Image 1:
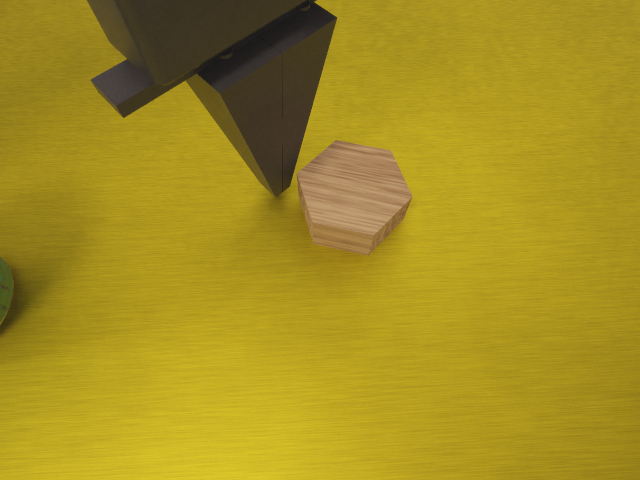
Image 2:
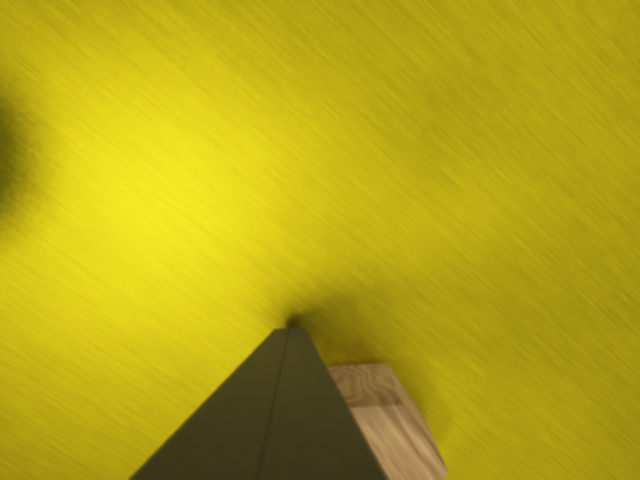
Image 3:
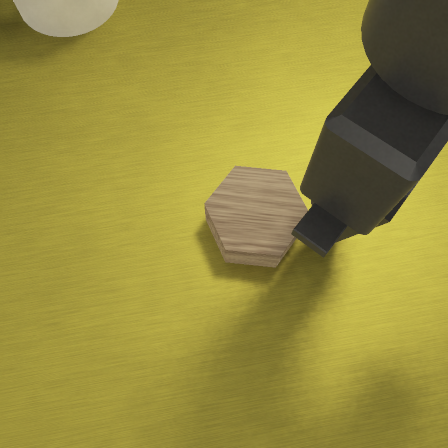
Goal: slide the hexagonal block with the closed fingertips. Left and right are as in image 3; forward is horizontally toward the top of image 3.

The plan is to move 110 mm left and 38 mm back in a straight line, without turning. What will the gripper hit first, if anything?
The hexagonal block
